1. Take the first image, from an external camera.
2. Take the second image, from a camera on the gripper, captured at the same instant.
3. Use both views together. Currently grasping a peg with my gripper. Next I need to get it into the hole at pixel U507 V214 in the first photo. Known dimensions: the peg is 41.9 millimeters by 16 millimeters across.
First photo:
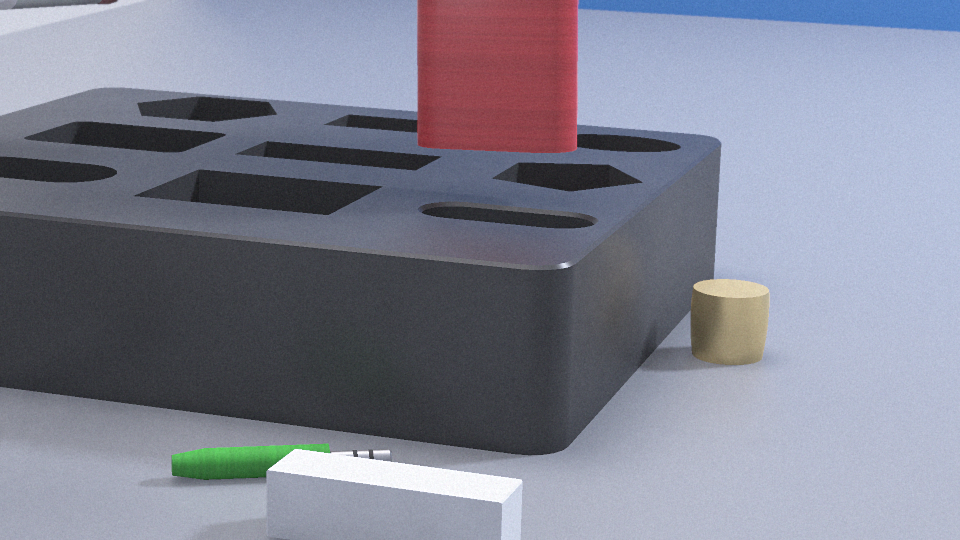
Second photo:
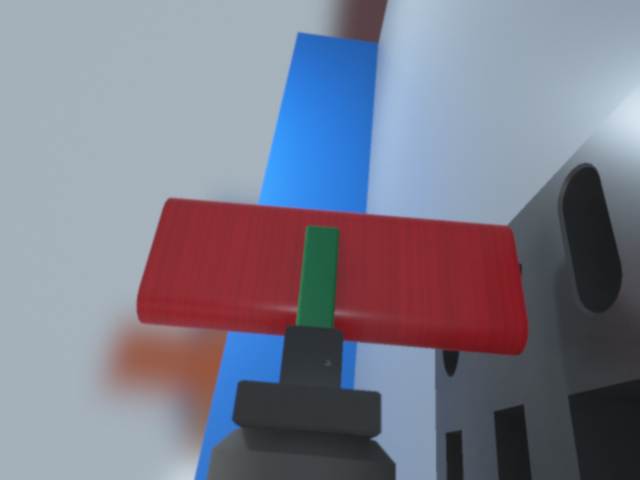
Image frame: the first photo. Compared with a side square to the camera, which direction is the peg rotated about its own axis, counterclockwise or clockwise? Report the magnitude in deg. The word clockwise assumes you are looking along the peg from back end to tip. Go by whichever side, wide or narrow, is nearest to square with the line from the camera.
clockwise, 17°
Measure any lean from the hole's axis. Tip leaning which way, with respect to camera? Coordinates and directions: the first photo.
Toward the camera.
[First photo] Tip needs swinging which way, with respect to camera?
Away from the camera.
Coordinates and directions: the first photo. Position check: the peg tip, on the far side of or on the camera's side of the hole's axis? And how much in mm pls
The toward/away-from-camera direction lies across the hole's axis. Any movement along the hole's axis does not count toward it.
far side, 22.0 mm
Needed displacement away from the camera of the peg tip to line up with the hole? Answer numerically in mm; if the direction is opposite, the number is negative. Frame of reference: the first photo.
-22.0
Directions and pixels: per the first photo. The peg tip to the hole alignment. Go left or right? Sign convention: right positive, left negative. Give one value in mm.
3.2
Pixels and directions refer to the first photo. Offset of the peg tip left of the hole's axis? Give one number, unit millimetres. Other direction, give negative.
3.2
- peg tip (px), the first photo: (496, 146)
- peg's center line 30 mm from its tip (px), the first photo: (496, 29)
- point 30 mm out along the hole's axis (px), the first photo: (511, 94)
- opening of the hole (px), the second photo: (585, 235)
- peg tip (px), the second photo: (509, 287)
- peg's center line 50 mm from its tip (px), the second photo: (348, 273)
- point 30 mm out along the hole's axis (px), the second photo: (479, 220)
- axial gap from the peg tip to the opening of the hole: 13.0 mm
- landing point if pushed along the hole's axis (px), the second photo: (550, 292)
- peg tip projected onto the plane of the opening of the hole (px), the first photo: (495, 196)
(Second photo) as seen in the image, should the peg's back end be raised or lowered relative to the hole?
it should be raised.
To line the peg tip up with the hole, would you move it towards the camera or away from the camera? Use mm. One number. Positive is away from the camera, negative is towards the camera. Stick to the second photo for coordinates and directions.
-12.9
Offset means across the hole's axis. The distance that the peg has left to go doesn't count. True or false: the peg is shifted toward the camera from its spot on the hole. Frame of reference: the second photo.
False
